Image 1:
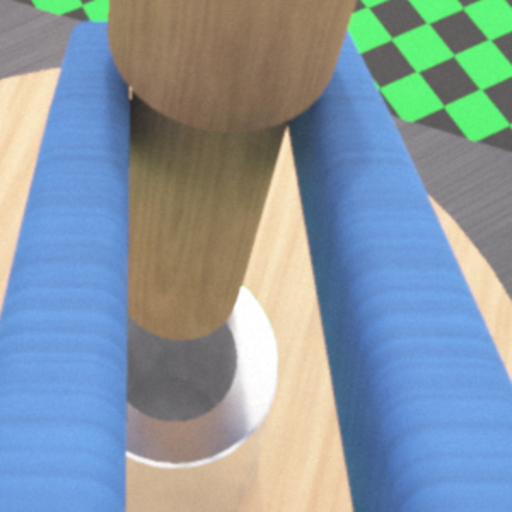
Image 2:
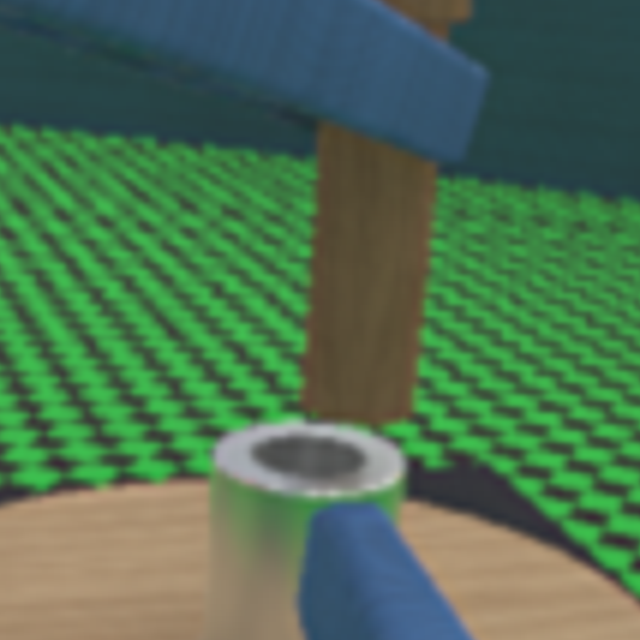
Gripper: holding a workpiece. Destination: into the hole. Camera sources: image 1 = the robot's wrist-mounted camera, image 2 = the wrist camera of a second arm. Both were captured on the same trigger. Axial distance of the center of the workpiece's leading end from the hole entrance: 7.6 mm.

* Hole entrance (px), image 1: [172, 354]
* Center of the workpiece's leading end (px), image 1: [177, 277]
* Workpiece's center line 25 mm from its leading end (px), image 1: [191, 202]
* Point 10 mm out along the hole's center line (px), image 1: [174, 329]
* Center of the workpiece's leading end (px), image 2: [356, 405]
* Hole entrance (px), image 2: [309, 455]
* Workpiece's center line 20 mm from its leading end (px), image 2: [367, 291]
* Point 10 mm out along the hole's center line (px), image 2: [312, 399]
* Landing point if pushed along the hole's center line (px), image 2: [353, 447]
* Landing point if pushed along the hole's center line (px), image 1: [176, 297]
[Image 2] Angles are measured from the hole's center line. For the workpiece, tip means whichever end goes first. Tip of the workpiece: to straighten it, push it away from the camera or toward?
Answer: Toward
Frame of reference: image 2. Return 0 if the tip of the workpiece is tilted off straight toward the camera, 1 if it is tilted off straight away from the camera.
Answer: 1
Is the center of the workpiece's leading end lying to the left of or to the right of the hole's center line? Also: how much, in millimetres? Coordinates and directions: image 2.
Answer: 8 mm right
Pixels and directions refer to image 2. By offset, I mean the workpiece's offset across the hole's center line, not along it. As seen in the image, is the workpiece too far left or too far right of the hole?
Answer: Too far right
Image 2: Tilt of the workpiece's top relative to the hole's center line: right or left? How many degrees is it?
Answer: 1.7° right
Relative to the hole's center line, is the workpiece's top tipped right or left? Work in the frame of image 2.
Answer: Right
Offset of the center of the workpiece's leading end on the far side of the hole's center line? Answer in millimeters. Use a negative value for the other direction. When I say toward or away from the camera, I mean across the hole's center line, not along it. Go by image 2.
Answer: 5
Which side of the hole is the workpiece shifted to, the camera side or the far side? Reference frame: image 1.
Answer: The far side, 9 mm.
